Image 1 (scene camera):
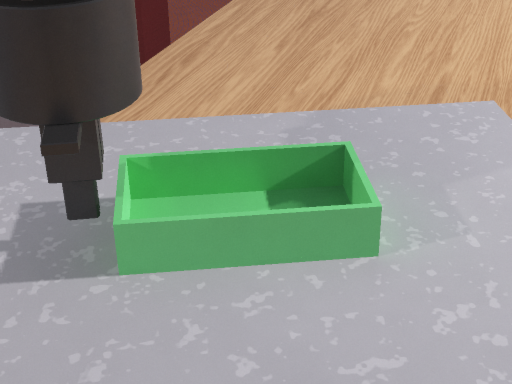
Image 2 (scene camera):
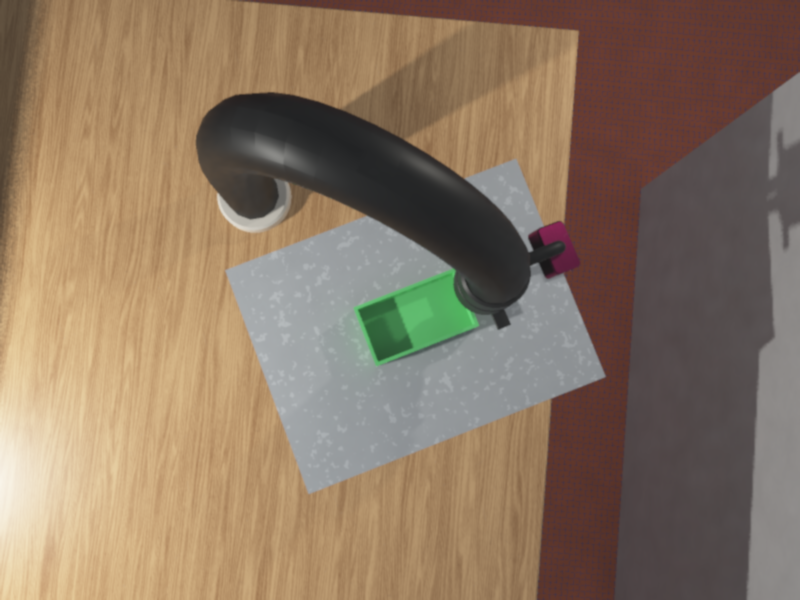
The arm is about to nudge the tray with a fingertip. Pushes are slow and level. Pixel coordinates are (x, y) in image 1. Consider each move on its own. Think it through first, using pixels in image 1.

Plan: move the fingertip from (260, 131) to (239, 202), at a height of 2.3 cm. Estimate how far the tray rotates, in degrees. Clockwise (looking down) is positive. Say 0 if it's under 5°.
Center of mass: (243, 210)
The line of the push goes through the center of mass.
That leaves almost no lever to turn it.
Answer: 0

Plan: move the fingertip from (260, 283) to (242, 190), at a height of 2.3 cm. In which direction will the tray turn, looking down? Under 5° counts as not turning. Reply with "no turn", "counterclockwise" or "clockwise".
Center of mass: (243, 210)
The line of the push goes through the center of mass.
That leaves almost no lever to turn it.
Answer: no turn

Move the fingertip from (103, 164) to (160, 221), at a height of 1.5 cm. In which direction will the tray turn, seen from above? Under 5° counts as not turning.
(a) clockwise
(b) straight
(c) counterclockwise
Center of mass: (243, 210)
Looking along the push, its line passes 4.6 cm right of the center of mass.
Pushing on the right turns it counterclockwise.
Answer: c

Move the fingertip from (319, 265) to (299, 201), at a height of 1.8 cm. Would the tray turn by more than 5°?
Center of mass: (243, 210)
Looking along the push, its line passes 3.0 cm right of the center of mass.
Pushing on the right turns it counterclockwise.
Answer: Yes

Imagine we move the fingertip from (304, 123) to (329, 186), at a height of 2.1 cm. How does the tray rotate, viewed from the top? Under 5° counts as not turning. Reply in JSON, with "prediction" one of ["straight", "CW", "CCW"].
Center of mass: (243, 210)
Looking along the push, its line passes 4.8 cm left of the center of mass.
Pushing on the left turns it clockwise.
Answer: {"prediction": "CW"}
